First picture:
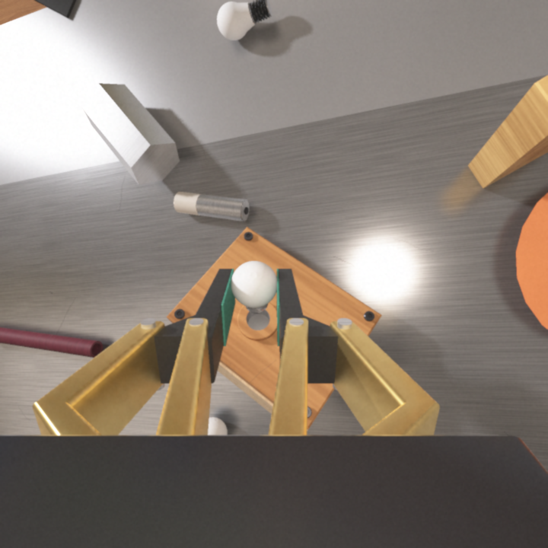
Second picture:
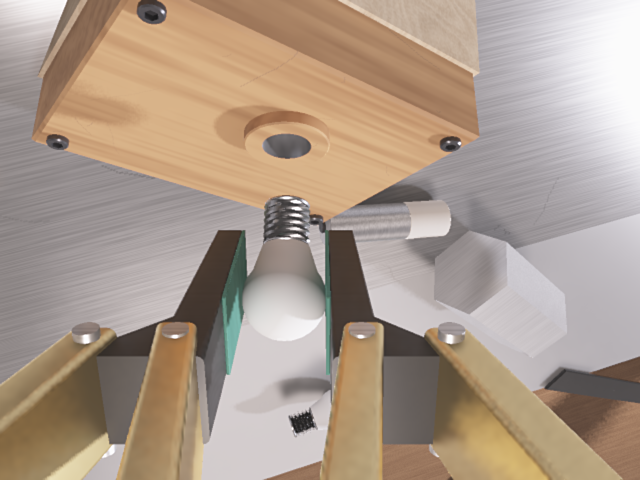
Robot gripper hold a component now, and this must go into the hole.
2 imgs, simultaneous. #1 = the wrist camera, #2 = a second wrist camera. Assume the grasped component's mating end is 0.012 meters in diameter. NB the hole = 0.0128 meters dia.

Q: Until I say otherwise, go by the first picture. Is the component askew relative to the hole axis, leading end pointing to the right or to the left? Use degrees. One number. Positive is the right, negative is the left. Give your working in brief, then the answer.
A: Leading end at (256, 303)
30 mm back along its center line: (254, 279)
If it were straight, that would be at (253, 279)
The difference has a component of 0.8 px to the right
At about 2.35 px/mm, that's 0.8 / 2.35 = 0.3 mm
Its tail end leans asin(0.3 / 30) = 1° that way, so its leading end points to the left
Answer: -1

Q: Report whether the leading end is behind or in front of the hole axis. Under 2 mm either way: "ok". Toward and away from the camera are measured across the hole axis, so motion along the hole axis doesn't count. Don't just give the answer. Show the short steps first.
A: The first picture: leading end at (256, 303), hole at (258, 318)
The second picture: leading end at (287, 204), hole at (286, 146)
Let g be the gap along the axis, d the offset away from the first picture's camera, and s the offset to the right in the first picture
s ≈ 0.3 mm
In the first picture it looks 7.9 mm out along the axis: 0.29 g + 0.96 d = 7.9
In the second picture it looks 14.7 mm out along the axis: 0.86 g + 0.5 d + 0.11 s = 14.7
Solving: g = 14.9 mm, d = 3.7 mm
Answer: Behind

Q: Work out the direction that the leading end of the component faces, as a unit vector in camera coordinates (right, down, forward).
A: [-0.01, 0.40, 0.91]

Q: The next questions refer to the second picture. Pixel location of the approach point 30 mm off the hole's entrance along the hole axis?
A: (284, 254)

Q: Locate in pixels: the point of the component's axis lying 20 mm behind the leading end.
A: (285, 278)

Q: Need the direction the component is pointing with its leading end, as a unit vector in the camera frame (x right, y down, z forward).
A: [0.01, -0.92, 0.38]

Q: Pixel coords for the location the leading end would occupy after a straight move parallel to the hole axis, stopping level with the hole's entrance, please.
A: (288, 153)

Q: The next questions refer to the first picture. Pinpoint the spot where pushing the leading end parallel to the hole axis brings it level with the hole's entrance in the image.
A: (257, 312)
